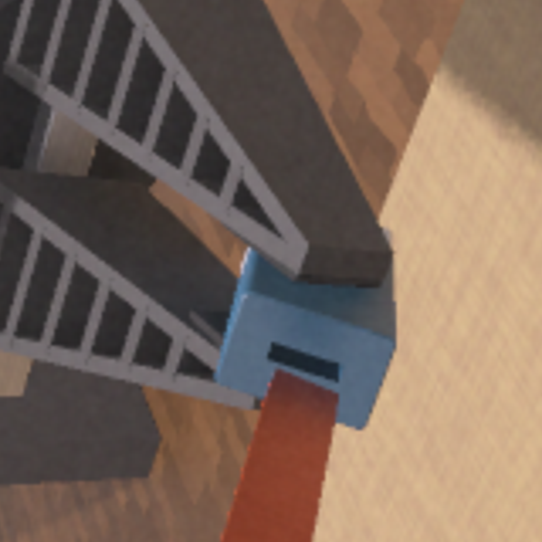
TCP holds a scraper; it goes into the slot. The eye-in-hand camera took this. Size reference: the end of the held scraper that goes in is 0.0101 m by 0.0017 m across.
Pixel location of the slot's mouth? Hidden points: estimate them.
(305,362)

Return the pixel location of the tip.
(306,382)

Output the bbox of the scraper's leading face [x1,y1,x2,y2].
[274, 367, 338, 398]

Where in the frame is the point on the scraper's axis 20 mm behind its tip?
(293,435)

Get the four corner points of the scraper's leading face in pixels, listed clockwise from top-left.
(276,367), (338,393), (336,398), (274,372)

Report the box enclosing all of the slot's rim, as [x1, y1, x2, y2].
[265, 341, 344, 382]

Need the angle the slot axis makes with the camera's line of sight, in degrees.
21

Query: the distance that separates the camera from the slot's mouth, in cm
25.0 cm

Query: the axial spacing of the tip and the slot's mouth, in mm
8

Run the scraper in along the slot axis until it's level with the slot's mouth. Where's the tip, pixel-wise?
(308,362)

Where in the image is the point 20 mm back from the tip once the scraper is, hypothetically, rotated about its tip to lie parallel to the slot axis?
(300,438)

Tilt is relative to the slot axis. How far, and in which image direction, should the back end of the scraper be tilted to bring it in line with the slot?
3° to the right

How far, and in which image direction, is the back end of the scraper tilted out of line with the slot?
3° to the left
